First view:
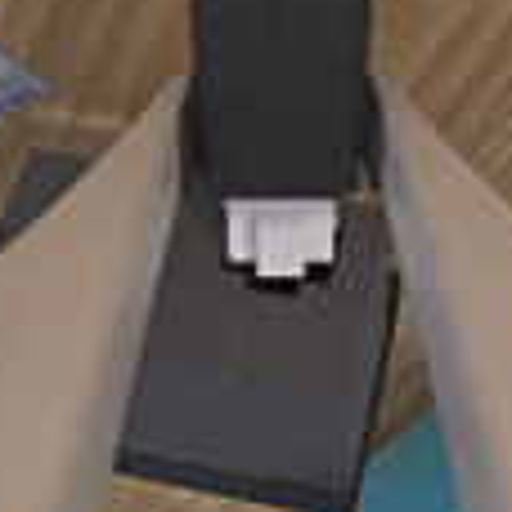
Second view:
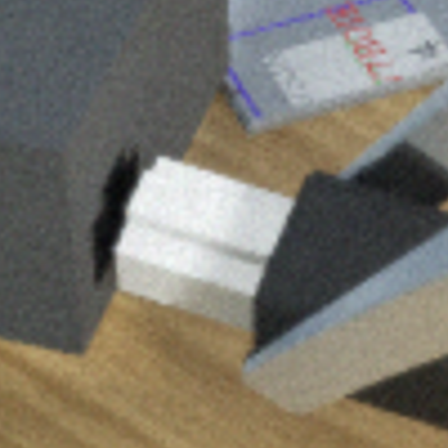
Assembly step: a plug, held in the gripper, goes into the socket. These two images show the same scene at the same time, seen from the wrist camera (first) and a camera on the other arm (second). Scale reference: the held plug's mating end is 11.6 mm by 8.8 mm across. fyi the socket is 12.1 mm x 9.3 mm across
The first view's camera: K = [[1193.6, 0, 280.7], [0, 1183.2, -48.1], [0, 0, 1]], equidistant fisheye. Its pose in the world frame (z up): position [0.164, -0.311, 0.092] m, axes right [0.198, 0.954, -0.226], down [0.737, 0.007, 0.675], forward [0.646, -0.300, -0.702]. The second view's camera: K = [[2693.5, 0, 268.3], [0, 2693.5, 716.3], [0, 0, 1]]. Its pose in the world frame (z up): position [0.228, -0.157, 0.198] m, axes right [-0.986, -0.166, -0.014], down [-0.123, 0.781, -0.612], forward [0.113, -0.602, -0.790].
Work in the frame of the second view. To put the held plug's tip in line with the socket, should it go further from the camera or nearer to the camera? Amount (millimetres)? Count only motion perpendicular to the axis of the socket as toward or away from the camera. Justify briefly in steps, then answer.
The second view: tip at [137, 222], socket at [116, 216]
The first view: tip at [281, 239], socket at [282, 250]
Let g be the gap along the axis, d the offset away from the second view's camera, and s the offset downward in the second view
s ≈ 0.1 mm
In the second view it looks 2.1 mm out along the axis: 0.96 g + 0.29 d = 2.1
In the first view it looks 1.3 mm out along the axis: 0.54 g + 0.75 d + 0.39 s = 1.3
Solving: g = 2.1 mm, d = 0.1 mm
=> nearer, 0.1 mm
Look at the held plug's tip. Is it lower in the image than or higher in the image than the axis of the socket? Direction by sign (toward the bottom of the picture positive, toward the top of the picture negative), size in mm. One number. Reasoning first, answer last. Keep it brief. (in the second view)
Tip at [137, 222], socket at [116, 216]
Gap along the axis ≈ 2.2 mm
Pushed straight in, it lands at [116, 218]
Its miss has a component of 1.1 px toward the bottom of the picture
Scale that way ≈ 10.34 px/mm
Offset = 1.1 / 10.34 = 0.1 mm
=> 0.1
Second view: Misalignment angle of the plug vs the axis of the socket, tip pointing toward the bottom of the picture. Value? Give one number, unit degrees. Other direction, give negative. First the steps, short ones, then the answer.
Tip at [137, 222]
20 mm back along its center line: [328, 283]
If it were straight, that would be at [332, 262]
The difference has a component of 21.4 px toward the bottom of the picture
At about 10.47 px/mm, that's 21.4 / 10.47 = 2.0 mm
Its tail end leans asin(2.0 / 20) = 6° that way, so its tip points toward the top of the picture
=> -6
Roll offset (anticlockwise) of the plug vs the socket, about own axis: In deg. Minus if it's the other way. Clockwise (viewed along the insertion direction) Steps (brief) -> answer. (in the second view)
Across its tip, its midline runs from [115, 269] to [158, 175]
Matched to the socket, that would run from [115, 260] to [158, 184]
So it's rolled about 13° anticlockwise
=> 13
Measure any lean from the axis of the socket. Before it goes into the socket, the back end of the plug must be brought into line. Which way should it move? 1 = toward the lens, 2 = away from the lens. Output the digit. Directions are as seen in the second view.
1
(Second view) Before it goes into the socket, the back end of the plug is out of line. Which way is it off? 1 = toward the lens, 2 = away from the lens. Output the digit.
2
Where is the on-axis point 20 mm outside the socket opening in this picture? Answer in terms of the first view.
[270, 148]
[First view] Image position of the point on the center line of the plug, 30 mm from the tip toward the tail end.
[281, 51]
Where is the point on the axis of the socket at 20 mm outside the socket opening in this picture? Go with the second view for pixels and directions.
[311, 257]
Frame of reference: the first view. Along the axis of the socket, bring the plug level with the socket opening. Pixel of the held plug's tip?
[282, 249]
